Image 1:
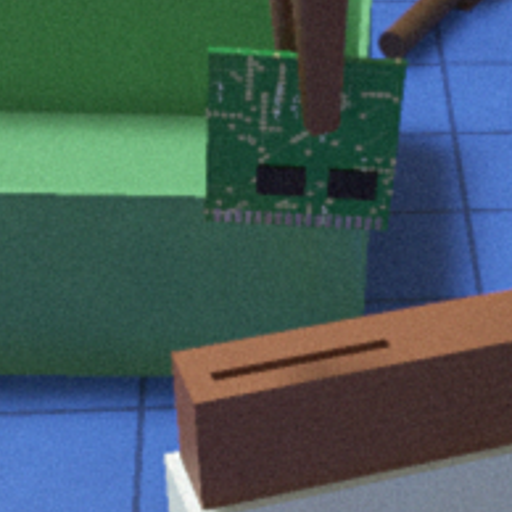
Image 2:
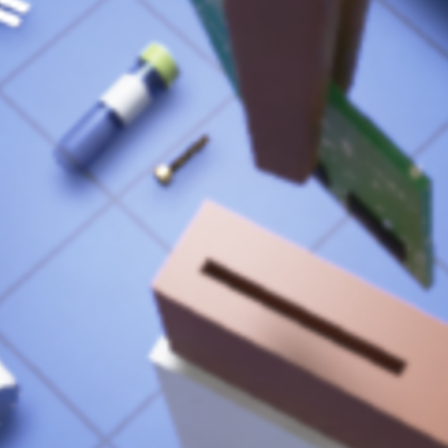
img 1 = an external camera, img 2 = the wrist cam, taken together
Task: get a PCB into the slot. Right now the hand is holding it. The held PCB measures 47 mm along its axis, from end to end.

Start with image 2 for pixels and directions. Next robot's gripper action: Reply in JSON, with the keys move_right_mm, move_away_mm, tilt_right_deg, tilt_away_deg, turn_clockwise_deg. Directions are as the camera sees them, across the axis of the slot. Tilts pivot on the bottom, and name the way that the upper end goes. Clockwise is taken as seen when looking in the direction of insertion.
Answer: {"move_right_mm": -4.3, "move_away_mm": -4.9, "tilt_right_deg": 7, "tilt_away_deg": 15, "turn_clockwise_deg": -17}
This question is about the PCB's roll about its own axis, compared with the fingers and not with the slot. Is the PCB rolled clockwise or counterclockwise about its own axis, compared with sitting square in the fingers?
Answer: Clockwise
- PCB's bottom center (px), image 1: [296, 223]
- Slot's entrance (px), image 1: [301, 359]
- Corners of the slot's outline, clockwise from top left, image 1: [209, 372], [386, 338], [391, 346], [213, 381]
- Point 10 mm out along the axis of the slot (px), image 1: [300, 320]
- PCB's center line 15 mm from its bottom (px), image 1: [300, 172]
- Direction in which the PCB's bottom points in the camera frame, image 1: [-0.16, 0.61, 0.78]
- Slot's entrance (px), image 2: [302, 316]
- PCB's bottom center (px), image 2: [337, 196]
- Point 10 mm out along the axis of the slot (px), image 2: [303, 289]
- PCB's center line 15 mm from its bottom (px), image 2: [326, 161]
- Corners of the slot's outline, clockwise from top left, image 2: [207, 256], [409, 362], [399, 378], [197, 272]
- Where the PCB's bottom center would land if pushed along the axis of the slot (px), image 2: [329, 290]
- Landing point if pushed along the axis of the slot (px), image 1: [300, 341]
